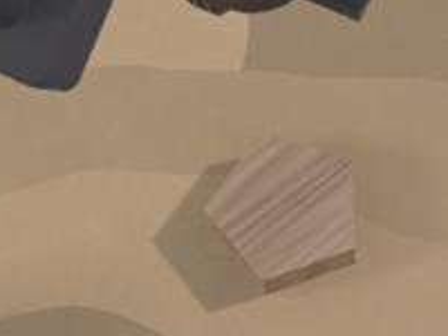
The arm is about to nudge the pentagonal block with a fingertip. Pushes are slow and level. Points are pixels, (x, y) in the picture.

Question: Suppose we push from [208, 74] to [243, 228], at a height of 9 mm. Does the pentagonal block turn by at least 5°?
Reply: Yes

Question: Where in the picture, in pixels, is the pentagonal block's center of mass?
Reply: [287, 213]
